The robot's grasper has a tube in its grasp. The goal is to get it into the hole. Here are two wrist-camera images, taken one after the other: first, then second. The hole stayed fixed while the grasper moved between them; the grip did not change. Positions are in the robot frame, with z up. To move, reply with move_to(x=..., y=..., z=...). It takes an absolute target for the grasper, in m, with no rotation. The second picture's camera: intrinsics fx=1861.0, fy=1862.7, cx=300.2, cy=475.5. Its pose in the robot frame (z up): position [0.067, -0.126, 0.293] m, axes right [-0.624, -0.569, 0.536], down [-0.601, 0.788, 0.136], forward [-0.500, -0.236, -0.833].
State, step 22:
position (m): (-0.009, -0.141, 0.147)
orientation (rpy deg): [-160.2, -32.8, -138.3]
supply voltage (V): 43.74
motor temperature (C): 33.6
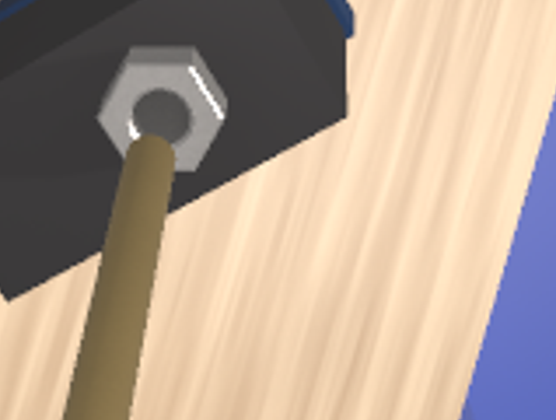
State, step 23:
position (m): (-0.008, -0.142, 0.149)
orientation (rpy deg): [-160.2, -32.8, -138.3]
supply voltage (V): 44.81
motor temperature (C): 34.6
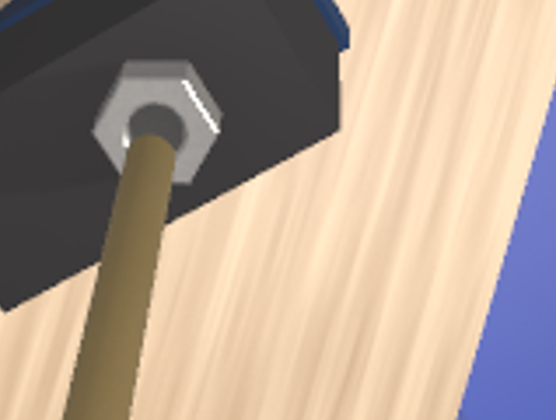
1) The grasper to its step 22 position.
move_to(x=-0.009, y=-0.141, z=0.147)
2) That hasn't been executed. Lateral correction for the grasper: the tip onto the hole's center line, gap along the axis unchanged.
move_to(x=-0.008, y=-0.142, z=0.149)
